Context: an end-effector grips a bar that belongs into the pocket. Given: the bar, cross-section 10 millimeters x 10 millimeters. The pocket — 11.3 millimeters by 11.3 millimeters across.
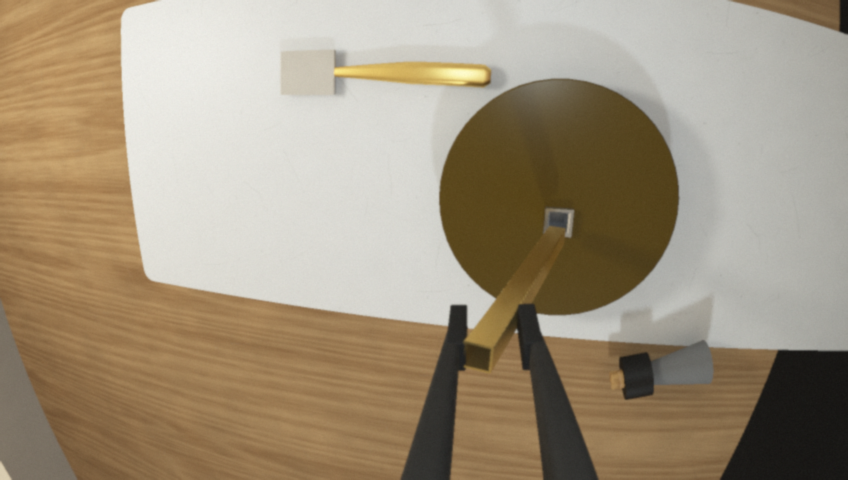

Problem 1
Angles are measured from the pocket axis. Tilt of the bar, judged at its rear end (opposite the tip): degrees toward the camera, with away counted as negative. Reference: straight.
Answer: 6°

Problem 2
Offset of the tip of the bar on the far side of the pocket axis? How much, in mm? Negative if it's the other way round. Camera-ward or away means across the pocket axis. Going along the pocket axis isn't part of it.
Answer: 2.9

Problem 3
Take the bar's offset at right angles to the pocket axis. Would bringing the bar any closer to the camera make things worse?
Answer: No

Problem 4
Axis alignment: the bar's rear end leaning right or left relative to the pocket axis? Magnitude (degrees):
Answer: left, 13 deg

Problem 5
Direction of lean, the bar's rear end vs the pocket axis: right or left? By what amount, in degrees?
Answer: left, 13 deg

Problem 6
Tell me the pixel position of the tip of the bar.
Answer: (556,235)

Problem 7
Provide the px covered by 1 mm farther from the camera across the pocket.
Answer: 1.6

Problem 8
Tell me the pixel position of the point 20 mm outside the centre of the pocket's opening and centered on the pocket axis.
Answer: (561,233)

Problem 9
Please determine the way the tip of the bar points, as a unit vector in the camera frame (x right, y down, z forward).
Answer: [0.44, -0.28, 0.85]

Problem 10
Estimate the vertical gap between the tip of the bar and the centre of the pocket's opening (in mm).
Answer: 12.3 mm

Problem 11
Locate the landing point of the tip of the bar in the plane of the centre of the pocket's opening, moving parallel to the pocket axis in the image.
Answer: (554,228)

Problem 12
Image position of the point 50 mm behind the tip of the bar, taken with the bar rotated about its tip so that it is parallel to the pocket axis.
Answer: (564,268)
